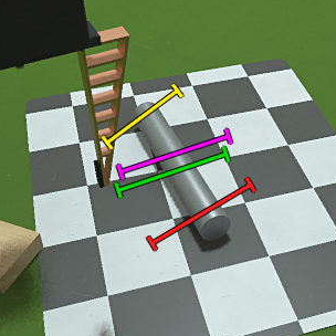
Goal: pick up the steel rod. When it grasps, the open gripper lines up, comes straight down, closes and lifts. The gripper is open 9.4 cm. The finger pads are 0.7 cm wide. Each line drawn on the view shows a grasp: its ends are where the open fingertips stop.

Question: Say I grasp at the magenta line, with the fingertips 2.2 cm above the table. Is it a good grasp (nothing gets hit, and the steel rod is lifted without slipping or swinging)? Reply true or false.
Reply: false
